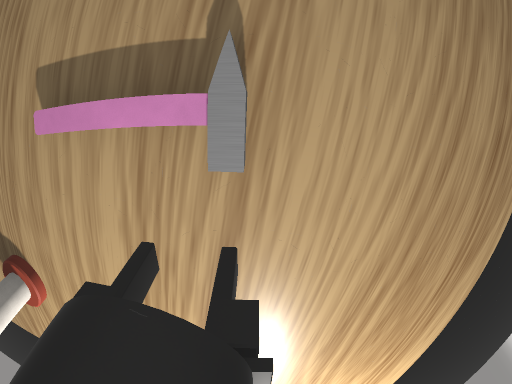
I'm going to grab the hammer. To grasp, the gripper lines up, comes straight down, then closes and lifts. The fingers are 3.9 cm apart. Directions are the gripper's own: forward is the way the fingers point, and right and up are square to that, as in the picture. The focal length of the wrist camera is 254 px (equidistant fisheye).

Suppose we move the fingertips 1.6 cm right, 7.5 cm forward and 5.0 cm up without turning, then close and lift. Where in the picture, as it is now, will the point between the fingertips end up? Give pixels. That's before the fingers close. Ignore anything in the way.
(228, 146)

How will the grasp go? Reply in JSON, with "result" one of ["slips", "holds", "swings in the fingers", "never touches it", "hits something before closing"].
{"result": "holds"}
